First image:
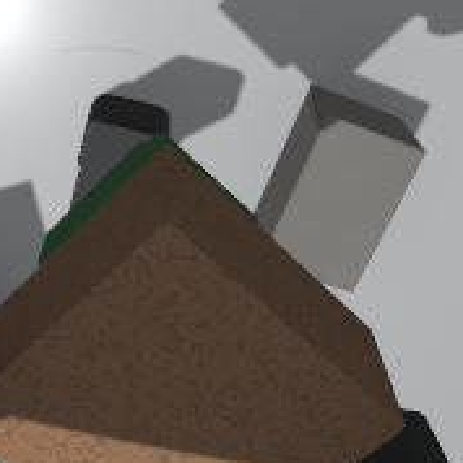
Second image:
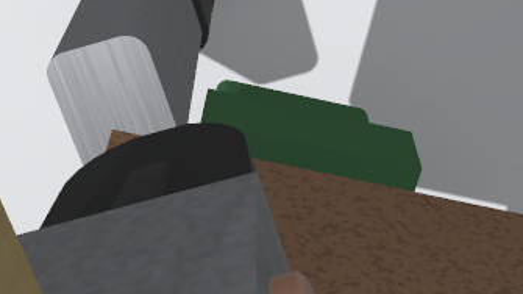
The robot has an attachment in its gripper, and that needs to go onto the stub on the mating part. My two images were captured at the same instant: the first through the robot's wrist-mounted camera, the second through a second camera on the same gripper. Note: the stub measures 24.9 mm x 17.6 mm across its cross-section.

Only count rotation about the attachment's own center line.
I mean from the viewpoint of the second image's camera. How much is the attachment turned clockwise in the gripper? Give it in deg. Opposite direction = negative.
29
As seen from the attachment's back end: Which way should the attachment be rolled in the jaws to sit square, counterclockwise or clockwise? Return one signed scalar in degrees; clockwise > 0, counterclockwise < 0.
-29
